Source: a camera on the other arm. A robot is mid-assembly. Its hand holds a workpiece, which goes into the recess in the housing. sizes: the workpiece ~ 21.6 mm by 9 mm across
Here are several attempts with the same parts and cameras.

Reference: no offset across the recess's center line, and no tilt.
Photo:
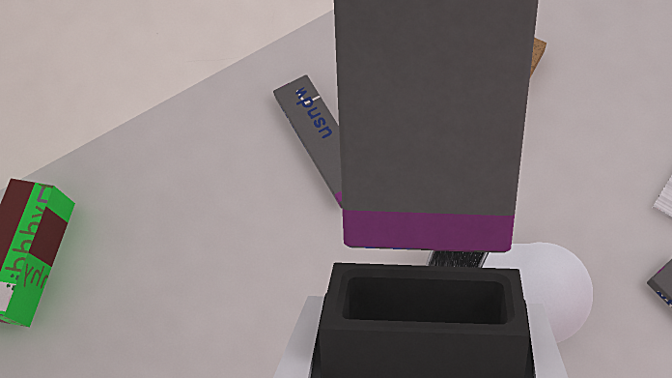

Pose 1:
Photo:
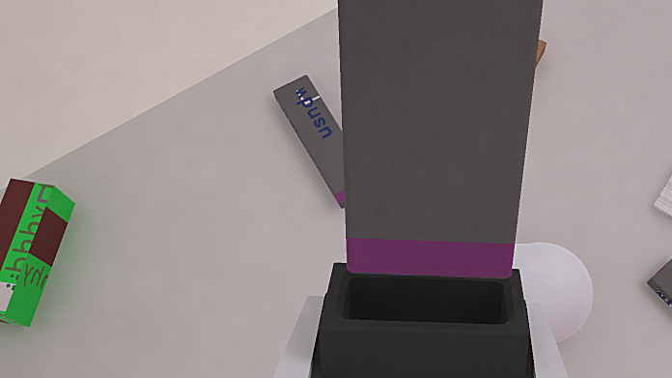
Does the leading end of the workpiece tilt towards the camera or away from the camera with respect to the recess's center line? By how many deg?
Towards, 0.1°
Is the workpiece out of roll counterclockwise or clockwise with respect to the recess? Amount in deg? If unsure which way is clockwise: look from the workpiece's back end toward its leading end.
0.0°
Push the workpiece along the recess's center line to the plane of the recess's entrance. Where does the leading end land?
(428, 296)
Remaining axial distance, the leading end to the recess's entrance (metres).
0.006 m

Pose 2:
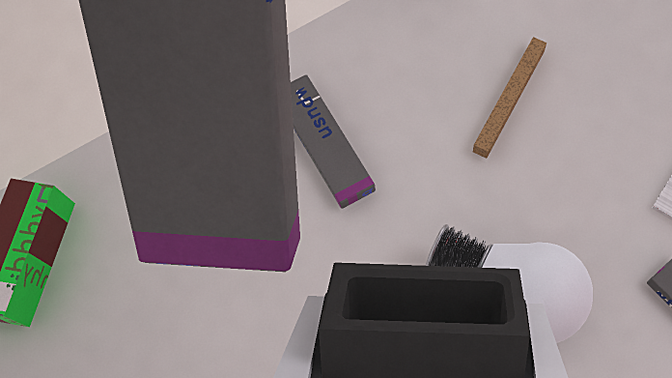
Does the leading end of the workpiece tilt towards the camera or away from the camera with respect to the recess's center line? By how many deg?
Away, 3.4°
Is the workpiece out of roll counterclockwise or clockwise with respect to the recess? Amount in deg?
Clockwise, 1.0°
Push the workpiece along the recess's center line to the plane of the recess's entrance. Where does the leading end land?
(224, 262)
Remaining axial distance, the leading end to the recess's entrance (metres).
0.002 m

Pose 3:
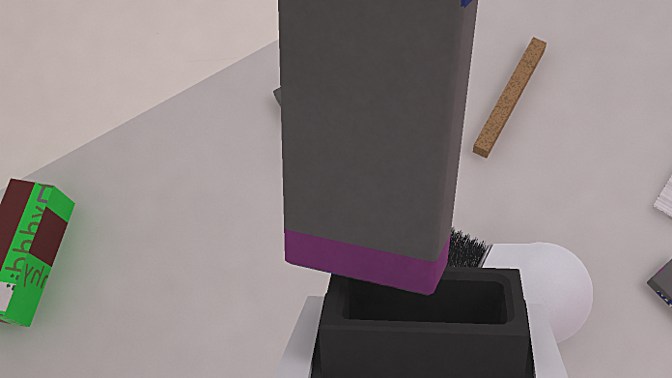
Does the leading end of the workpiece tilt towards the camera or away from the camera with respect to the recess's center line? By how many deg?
Towards, 0.6°
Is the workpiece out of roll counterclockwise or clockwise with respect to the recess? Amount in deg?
Clockwise, 14.3°
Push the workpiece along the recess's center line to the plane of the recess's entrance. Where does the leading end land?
(367, 282)
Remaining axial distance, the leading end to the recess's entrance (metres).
0.003 m

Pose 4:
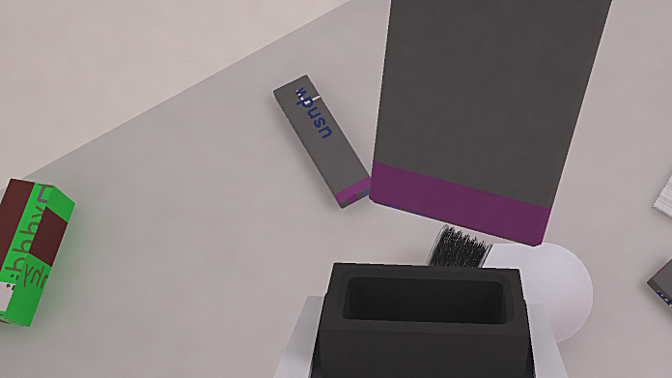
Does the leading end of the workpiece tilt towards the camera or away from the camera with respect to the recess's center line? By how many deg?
Away, 1.9°
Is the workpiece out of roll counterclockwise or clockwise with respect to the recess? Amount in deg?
Clockwise, 14.4°
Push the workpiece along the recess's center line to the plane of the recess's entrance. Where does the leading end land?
(453, 312)
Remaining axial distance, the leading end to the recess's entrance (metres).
0.016 m

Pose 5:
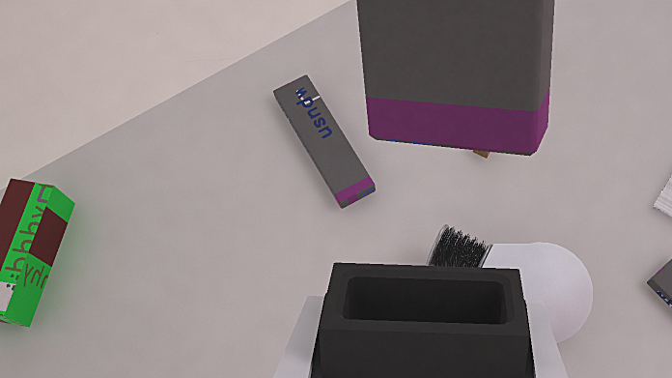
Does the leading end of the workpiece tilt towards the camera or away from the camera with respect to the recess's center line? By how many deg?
Away, 0.4°
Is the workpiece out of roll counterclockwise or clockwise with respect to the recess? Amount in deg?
Clockwise, 17.2°
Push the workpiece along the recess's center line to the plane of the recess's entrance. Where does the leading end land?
(450, 280)
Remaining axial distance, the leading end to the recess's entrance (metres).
0.023 m
